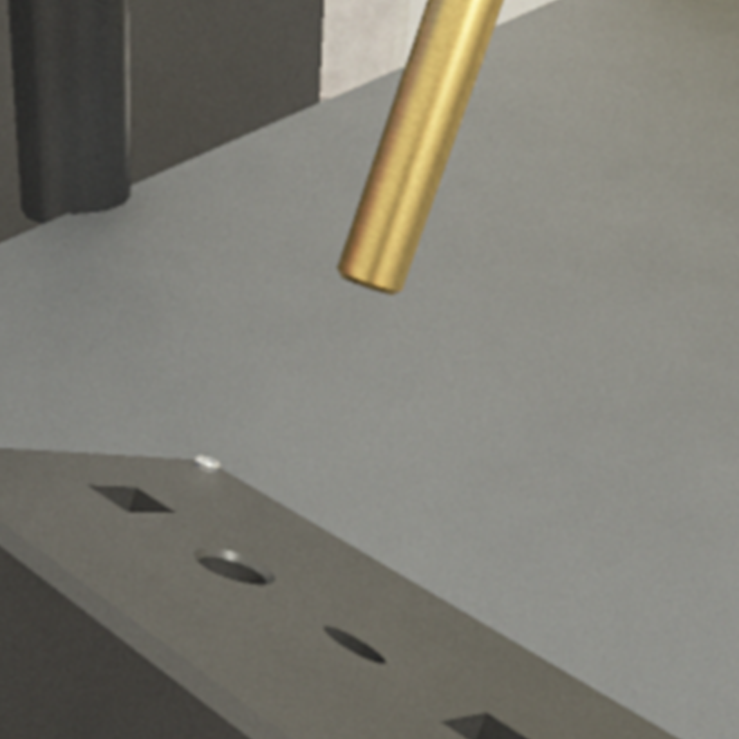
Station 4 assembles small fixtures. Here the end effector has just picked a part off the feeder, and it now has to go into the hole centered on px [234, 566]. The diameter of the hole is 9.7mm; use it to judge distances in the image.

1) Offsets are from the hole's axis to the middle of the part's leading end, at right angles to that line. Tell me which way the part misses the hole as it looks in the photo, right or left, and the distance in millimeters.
Right, 4.4 millimeters
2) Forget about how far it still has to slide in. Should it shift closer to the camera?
No
